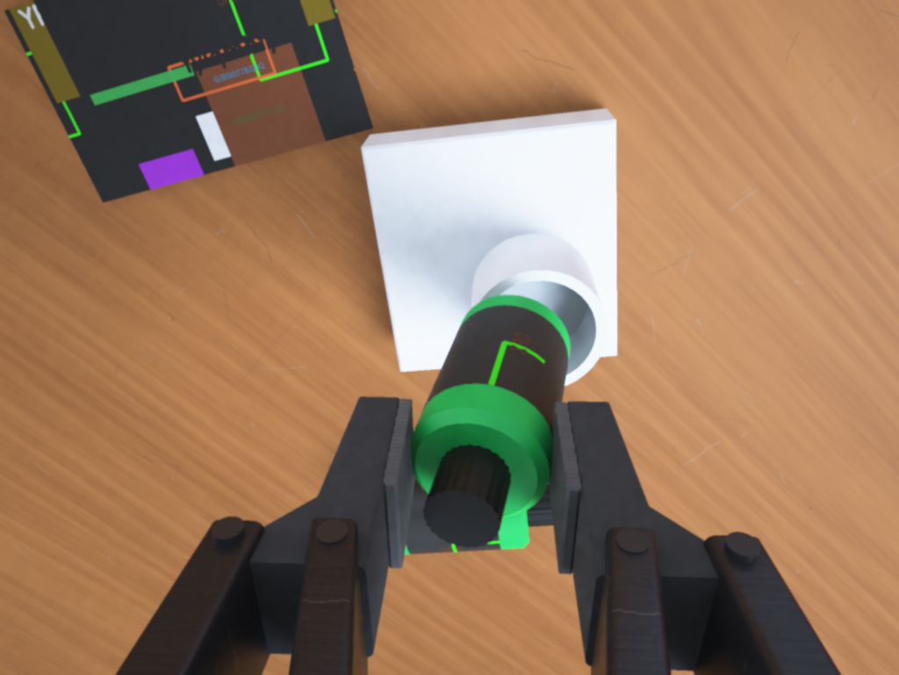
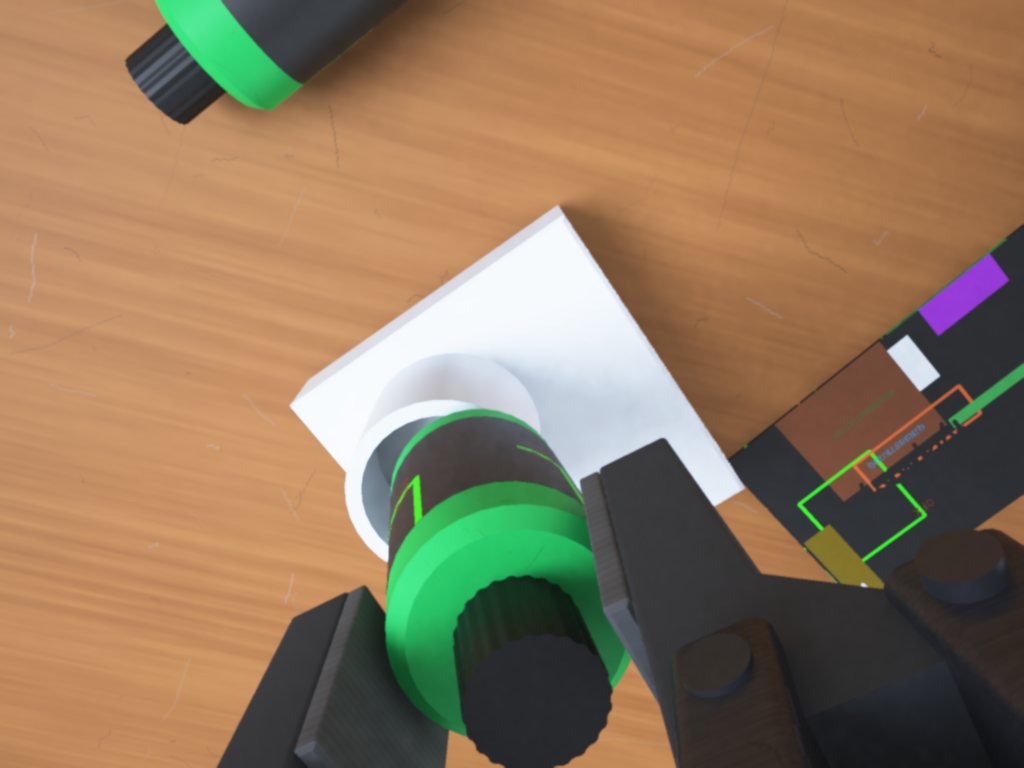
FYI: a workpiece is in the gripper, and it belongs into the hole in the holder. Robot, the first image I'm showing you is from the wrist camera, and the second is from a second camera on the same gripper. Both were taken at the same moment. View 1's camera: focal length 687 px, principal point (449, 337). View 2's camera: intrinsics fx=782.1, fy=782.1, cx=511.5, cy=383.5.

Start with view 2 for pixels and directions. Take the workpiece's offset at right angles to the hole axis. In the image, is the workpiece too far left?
No

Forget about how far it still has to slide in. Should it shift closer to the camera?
No

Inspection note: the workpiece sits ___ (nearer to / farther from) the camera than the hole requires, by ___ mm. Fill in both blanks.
Nearer to, 3.7 mm

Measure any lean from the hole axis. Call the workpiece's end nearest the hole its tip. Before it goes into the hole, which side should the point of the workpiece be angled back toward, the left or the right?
It should be angled back toward the right.

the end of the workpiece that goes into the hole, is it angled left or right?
left

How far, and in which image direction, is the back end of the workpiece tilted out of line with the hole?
6.4° to the right

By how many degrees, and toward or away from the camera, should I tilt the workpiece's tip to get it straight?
9.1 degrees, toward the camera.
